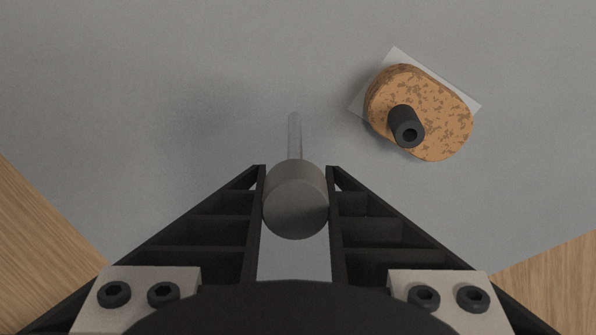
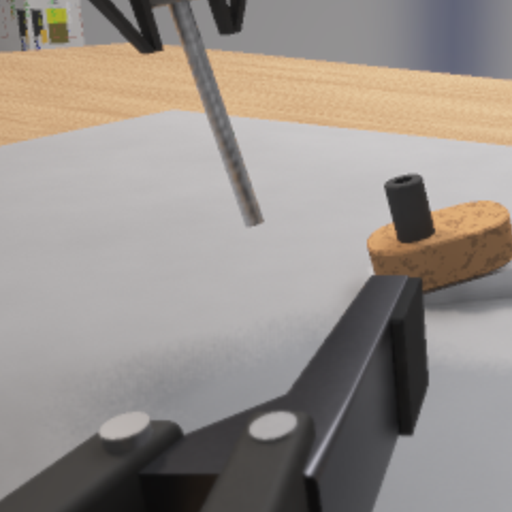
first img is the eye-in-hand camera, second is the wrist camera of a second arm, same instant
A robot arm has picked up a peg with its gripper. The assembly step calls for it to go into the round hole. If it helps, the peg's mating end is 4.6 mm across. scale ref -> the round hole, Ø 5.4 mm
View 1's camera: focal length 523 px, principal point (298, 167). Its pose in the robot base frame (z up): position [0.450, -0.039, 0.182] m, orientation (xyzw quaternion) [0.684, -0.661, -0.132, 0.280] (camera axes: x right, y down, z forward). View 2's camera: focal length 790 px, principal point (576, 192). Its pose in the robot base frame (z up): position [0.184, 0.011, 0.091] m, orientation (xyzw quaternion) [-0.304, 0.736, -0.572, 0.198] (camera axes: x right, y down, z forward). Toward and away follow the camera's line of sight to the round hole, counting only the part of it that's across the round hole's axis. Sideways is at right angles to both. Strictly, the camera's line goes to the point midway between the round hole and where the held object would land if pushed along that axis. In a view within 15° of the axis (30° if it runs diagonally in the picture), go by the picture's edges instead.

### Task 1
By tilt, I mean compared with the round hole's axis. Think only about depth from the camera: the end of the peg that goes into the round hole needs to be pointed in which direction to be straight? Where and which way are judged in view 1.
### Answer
Toward the camera
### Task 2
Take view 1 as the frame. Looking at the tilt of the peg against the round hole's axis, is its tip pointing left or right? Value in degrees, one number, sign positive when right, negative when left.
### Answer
-1.4
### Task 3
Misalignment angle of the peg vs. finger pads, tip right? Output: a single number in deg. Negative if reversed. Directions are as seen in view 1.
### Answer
-0.6
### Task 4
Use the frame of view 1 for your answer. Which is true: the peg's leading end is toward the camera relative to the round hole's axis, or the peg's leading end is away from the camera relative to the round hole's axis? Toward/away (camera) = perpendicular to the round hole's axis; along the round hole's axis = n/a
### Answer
Toward
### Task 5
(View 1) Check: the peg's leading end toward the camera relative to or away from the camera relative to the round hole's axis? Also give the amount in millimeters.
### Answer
Toward, 18.3 mm
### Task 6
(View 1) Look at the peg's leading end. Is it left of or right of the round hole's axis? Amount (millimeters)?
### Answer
Left, 37.3 mm
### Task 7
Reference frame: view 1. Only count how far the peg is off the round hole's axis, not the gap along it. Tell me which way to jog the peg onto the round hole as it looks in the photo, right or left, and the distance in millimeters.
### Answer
Right, 37.3 millimeters
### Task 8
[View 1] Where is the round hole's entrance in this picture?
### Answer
(409, 135)
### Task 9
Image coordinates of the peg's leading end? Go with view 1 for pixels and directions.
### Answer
(294, 117)
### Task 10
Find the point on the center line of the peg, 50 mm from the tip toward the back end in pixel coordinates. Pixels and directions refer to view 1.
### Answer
(295, 179)
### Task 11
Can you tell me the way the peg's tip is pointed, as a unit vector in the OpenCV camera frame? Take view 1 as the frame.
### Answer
[-0.01, -0.40, 0.92]
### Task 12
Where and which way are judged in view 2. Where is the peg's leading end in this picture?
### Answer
(254, 223)
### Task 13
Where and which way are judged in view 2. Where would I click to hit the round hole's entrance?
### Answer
(402, 180)
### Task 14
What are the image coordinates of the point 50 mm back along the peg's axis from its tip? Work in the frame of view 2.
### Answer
(185, 22)
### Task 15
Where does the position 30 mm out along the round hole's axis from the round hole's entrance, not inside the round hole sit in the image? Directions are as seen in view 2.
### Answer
(377, 75)
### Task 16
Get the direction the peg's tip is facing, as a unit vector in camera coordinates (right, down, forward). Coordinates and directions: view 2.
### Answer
[0.20, 0.94, 0.29]
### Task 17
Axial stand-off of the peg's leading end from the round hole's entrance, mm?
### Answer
3.0 mm
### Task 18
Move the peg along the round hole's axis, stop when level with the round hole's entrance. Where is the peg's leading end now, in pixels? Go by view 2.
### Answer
(258, 234)
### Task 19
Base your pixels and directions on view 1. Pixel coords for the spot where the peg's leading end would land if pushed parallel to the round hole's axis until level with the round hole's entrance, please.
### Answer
(294, 114)
